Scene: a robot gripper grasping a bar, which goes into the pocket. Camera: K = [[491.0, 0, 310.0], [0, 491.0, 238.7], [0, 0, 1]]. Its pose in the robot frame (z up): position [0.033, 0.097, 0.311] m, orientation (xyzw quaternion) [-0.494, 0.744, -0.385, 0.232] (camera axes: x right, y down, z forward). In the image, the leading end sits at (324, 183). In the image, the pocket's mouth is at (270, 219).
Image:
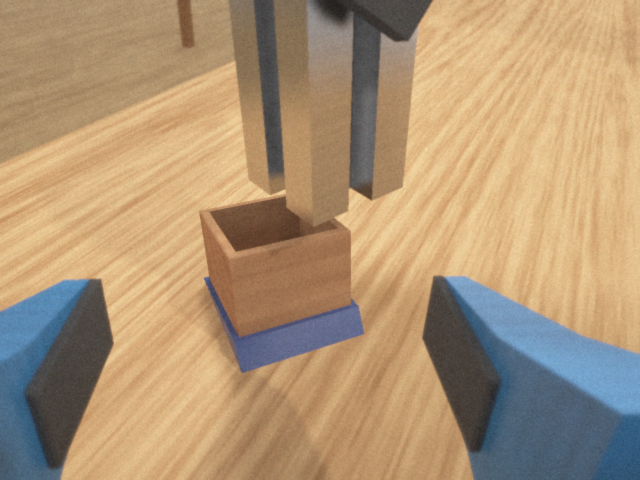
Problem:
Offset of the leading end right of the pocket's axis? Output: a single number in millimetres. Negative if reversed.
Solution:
+15.9

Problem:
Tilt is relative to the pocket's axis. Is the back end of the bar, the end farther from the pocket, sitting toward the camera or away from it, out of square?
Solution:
Toward the camera

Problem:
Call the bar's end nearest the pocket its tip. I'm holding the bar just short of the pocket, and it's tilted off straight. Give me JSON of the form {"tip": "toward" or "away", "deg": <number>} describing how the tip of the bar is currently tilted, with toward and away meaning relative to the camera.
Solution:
{"tip": "away", "deg": 9}

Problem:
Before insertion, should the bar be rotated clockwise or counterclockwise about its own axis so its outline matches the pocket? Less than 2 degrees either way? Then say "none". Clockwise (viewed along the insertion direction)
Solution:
clockwise

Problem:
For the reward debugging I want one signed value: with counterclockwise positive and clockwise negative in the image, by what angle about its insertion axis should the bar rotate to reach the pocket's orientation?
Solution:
-12°

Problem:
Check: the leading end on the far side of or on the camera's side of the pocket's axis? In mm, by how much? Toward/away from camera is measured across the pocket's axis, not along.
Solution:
camera's side, 8.4 mm

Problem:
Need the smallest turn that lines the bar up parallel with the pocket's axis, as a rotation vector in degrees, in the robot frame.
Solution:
[3, 8, -1]

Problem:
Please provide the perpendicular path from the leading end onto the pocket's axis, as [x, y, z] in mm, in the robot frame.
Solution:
[13.3, 11.8, -2.5]

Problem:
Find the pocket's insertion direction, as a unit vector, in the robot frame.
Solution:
[-0.19, 0.00, -0.98]

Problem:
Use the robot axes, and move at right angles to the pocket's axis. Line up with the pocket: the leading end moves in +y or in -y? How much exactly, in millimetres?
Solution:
+y, 11.8 mm
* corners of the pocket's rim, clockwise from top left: (208, 211), (297, 193), (338, 228), (235, 252)
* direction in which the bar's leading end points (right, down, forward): [0.03, 0.81, 0.58]
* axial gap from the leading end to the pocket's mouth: 13.7 mm
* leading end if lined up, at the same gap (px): (266, 176)
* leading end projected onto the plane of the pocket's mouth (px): (325, 228)
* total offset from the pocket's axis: 18.0 mm
